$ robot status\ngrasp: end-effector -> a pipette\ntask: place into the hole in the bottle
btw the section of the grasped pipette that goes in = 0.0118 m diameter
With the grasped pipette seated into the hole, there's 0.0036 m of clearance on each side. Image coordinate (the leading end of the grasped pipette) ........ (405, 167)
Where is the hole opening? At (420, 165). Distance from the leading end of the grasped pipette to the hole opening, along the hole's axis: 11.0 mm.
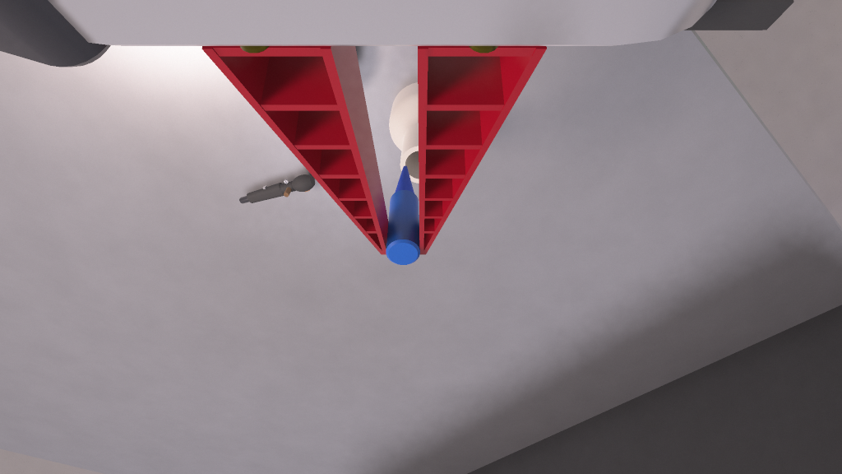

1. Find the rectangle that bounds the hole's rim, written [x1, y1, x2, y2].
[405, 150, 436, 179]

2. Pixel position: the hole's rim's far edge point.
(419, 179)

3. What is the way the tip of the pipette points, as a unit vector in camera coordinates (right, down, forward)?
[-0.02, -0.63, 0.78]

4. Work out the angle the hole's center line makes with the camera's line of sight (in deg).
28

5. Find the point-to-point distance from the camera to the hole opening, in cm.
23.2 cm

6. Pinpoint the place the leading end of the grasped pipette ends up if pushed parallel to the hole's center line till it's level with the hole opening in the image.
(406, 158)

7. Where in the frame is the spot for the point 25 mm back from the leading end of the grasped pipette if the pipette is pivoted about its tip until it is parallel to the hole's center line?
(402, 190)

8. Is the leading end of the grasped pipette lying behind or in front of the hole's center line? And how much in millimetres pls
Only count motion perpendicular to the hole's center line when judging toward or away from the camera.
4 mm in front

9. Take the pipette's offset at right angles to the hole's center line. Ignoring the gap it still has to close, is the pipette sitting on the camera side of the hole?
Yes

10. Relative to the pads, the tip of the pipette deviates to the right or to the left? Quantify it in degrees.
1° left

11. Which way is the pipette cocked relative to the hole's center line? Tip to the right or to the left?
Left

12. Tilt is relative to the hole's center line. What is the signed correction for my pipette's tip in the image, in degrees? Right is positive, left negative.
2°

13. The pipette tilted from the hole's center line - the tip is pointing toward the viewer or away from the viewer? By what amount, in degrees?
0°

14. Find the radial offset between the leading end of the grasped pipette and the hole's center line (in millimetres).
10
